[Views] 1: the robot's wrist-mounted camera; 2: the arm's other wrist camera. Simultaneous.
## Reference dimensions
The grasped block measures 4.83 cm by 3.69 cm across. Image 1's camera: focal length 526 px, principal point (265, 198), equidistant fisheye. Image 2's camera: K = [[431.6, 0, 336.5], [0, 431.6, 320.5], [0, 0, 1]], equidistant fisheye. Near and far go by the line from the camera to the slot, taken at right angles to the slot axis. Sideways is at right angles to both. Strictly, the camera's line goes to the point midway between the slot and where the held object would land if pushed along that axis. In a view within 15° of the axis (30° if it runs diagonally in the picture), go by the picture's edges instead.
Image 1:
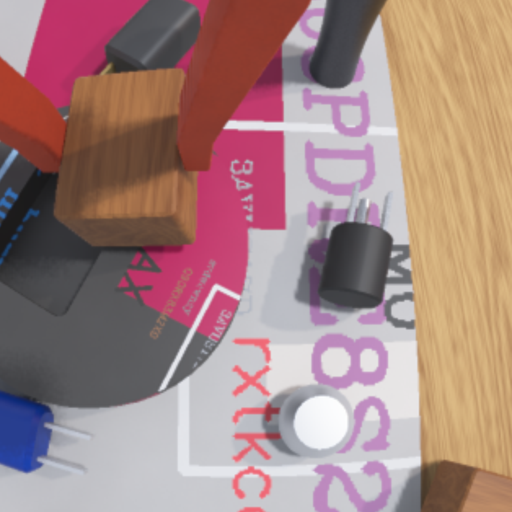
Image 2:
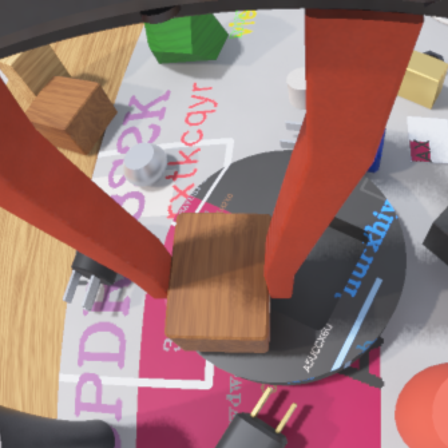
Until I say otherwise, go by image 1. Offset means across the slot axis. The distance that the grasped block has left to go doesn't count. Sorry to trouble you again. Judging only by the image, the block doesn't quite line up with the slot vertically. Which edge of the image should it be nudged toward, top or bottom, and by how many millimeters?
Bottom, 17.5 mm
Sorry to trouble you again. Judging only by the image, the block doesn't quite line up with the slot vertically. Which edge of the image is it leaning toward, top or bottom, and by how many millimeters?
Top, 17.5 mm
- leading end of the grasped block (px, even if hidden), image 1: (145, 178)
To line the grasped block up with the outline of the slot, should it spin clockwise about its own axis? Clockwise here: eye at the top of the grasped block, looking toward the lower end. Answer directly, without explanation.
yes
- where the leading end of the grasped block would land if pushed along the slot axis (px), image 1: (148, 186)
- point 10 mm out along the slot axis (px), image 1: (44, 221)
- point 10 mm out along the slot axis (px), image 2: (306, 254)
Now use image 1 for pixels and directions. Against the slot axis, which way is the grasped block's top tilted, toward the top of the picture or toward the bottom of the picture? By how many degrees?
0°
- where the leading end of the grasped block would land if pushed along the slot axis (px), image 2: (231, 300)
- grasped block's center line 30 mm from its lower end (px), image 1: (119, 139)
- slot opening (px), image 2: (307, 262)
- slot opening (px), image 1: (53, 230)
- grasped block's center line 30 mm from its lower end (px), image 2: (219, 272)
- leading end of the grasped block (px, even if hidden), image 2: (227, 295)
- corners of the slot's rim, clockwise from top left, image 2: (295, 199), (372, 233), (322, 333), (241, 293)
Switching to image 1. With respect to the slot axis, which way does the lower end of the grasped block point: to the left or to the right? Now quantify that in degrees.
right, 8°
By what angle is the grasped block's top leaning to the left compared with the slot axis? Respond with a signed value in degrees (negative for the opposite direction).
8
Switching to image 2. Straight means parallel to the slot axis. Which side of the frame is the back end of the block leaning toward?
Right
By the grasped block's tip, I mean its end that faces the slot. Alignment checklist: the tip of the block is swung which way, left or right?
left
